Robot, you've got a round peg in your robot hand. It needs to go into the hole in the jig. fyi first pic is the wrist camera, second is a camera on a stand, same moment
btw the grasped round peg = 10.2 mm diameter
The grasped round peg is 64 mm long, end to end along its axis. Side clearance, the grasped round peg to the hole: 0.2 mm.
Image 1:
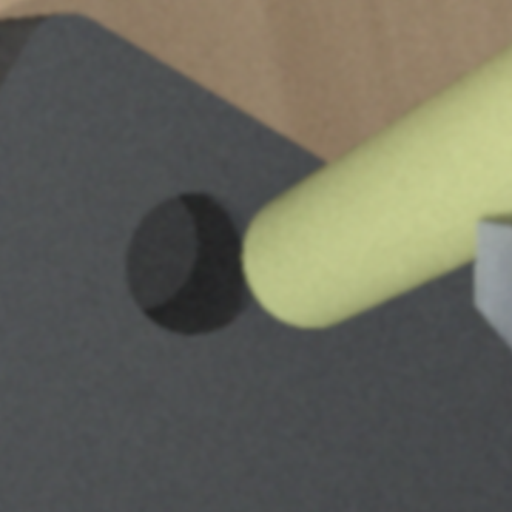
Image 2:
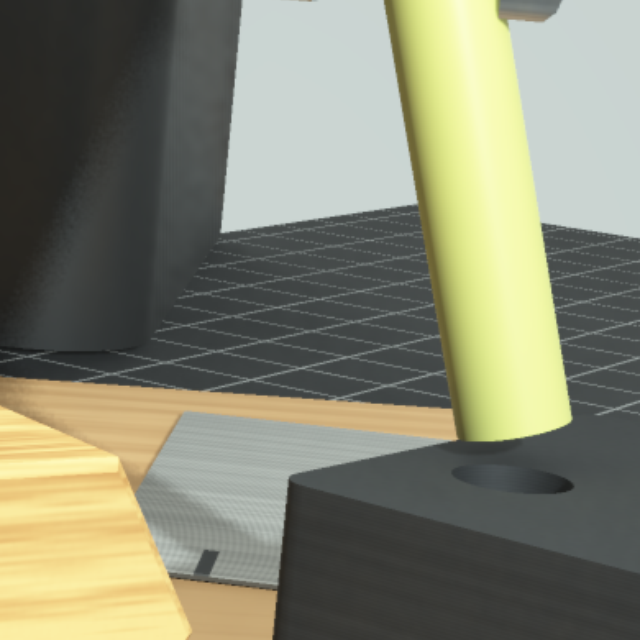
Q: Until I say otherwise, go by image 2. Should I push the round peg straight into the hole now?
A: Not yet. Swing the round peg's back end 16 deg to the right, pivoting on its tip. Shift the round peg 7.9 mm toward the viewer. Then slide it straight in.
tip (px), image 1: (309, 258)
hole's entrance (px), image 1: (195, 263)
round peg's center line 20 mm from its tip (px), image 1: (411, 201)
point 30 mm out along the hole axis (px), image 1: (339, 306)
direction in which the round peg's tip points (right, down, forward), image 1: [-0.37, 0.27, 0.89]
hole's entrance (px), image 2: (512, 479)
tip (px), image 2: (514, 427)
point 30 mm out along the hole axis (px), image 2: (553, 132)
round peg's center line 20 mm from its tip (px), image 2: (477, 206)
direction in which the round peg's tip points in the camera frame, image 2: [0.19, 0.97, 0.16]
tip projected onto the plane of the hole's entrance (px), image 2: (510, 459)
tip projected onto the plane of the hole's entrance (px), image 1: (296, 255)

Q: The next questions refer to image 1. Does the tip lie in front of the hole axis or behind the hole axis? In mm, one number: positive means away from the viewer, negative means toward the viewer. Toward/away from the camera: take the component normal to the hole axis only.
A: 7.5

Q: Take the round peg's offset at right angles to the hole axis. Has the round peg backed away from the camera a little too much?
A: Yes
